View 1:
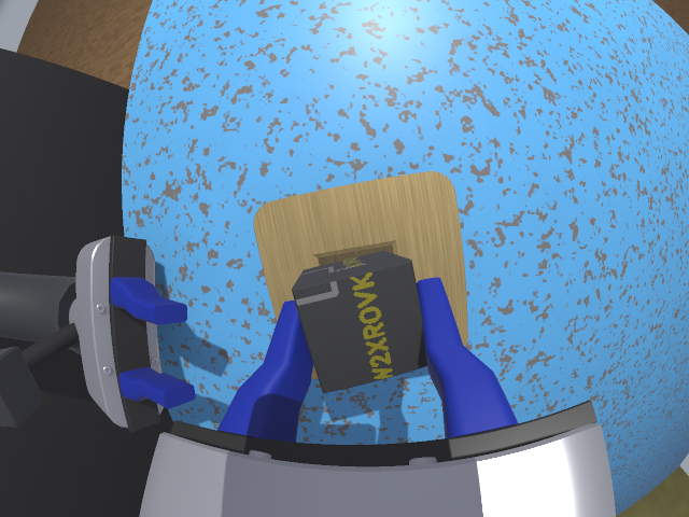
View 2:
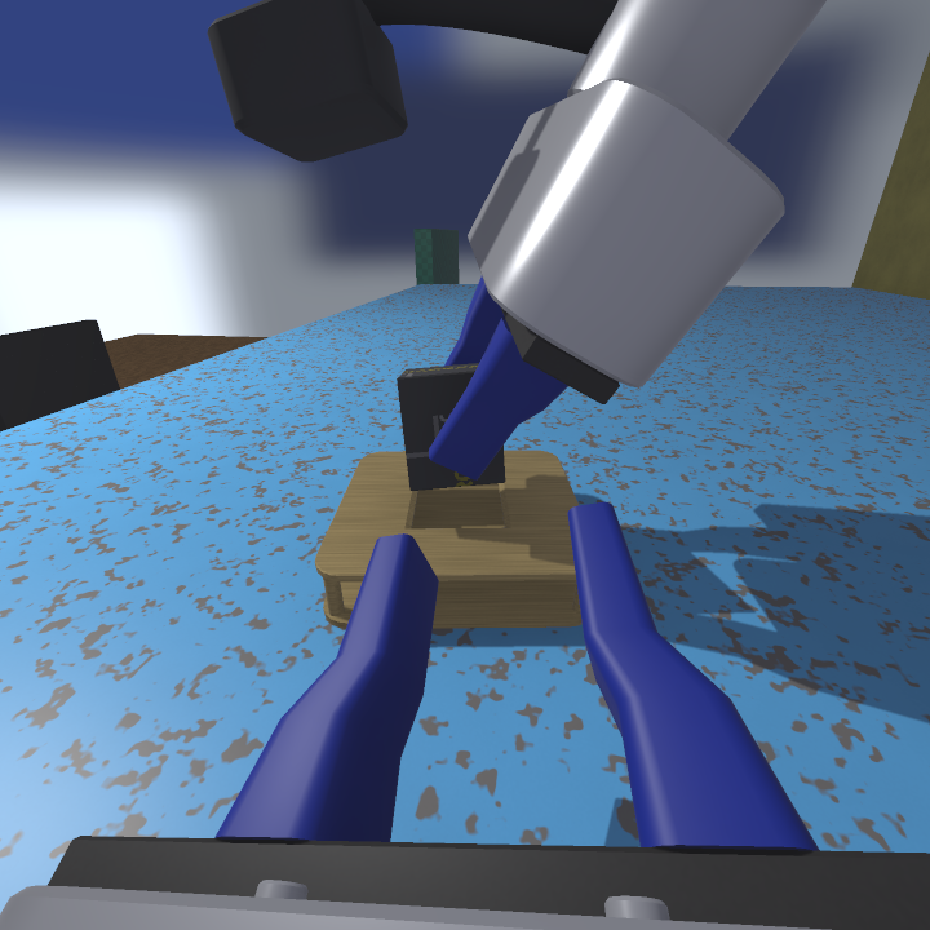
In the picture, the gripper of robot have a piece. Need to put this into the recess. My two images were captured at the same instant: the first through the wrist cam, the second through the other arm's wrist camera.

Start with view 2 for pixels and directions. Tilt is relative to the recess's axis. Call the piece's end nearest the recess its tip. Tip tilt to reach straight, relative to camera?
9.6° away from the camera.
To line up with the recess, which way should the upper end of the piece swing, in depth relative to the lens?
Toward the lens
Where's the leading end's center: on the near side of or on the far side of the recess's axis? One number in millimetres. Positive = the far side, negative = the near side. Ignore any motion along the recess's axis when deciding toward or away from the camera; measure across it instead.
-2.9
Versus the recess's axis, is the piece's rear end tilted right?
No
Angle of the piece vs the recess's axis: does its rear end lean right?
No
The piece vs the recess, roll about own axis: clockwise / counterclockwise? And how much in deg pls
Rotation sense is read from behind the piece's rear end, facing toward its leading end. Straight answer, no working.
Counterclockwise, 2.7°
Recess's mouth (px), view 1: (361, 288)
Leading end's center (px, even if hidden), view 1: (352, 299)
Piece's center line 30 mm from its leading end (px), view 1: (362, 323)
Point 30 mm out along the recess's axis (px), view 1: (358, 314)
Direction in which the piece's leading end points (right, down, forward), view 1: [-0.06, -0.09, 0.99]
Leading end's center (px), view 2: (456, 473)
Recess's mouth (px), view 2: (458, 501)
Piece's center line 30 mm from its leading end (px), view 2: (449, 391)
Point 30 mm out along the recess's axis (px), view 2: (457, 428)
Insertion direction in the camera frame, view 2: [0.01, 0.90, 0.44]
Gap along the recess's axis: 13.7 mm
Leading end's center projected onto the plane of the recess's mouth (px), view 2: (457, 505)
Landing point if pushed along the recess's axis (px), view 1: (354, 288)
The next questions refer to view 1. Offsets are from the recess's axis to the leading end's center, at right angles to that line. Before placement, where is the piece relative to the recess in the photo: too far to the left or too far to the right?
It's too far to the left.
